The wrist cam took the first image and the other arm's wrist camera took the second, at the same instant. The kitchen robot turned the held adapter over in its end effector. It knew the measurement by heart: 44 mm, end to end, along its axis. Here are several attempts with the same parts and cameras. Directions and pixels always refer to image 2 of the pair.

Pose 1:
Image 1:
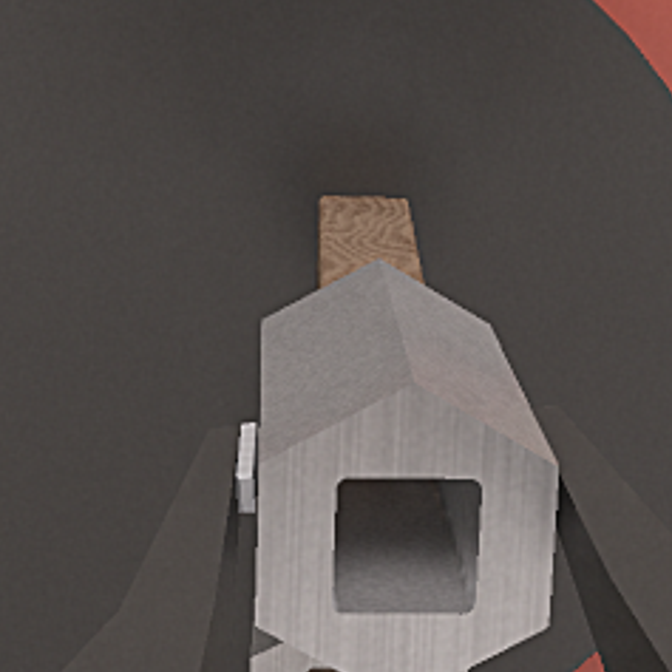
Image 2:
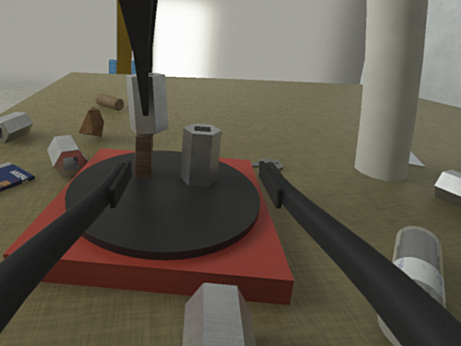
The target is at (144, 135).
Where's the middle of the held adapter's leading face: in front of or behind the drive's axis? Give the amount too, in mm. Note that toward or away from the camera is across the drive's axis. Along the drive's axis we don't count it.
in front, 0.5 mm
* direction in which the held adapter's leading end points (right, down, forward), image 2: [0.04, 0.97, 0.22]

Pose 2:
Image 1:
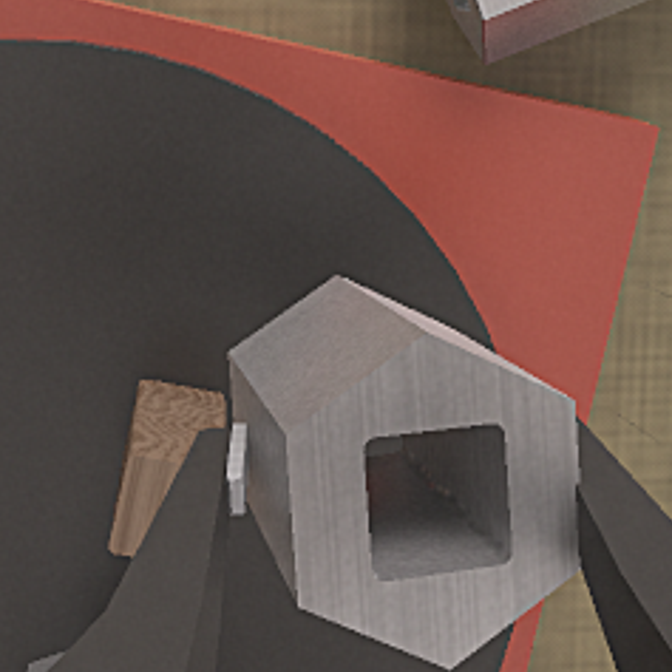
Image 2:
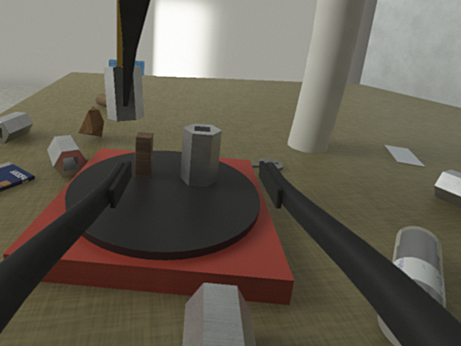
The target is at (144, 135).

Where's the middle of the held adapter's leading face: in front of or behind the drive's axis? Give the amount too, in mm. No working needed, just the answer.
behind, 21.0 mm
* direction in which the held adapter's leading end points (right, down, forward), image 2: [0.03, 0.98, 0.17]

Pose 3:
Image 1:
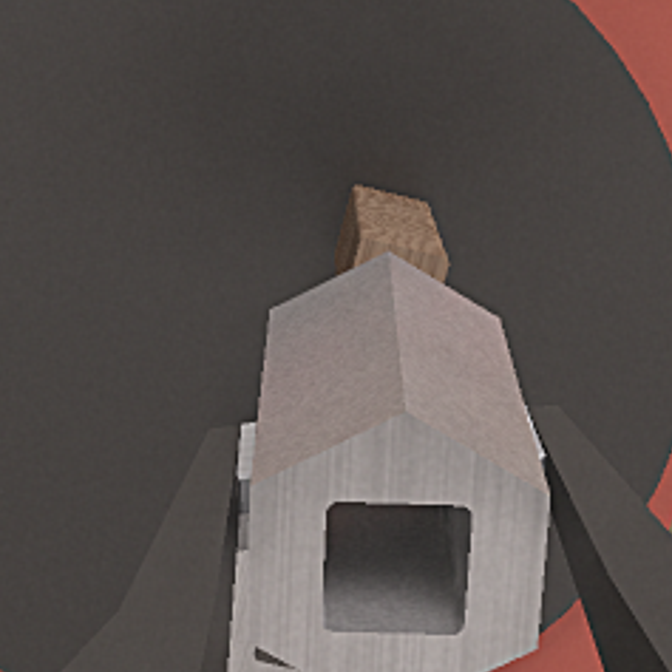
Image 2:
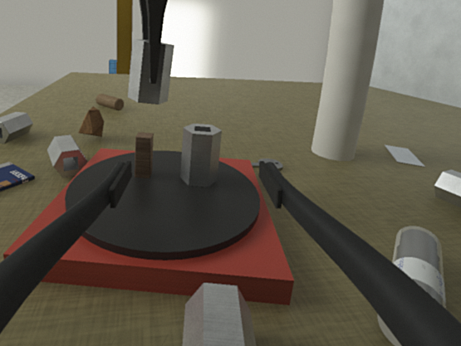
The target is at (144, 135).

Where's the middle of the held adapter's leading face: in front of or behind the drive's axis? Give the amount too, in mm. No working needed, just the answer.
in front, 3.1 mm
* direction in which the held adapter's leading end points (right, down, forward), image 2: [-0.14, 0.96, 0.25]
